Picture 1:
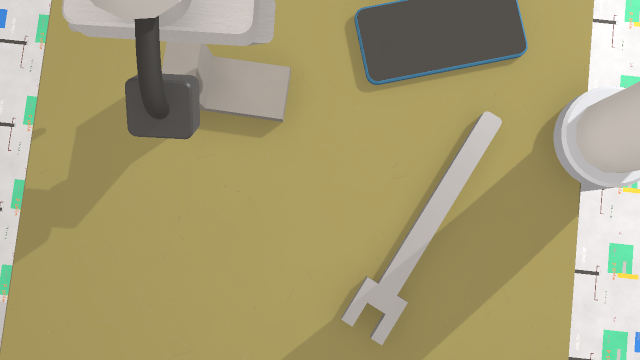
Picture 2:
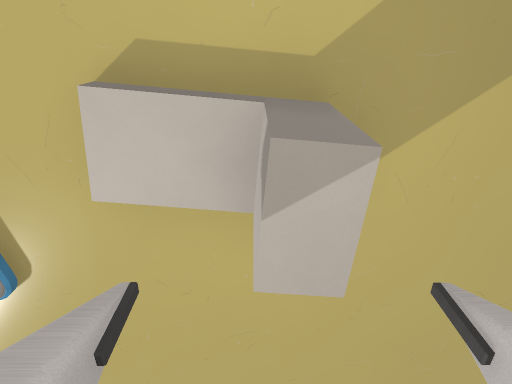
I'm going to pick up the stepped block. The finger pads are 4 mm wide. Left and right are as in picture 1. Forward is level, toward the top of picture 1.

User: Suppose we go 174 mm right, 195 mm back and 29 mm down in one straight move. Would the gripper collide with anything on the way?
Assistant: Yes.
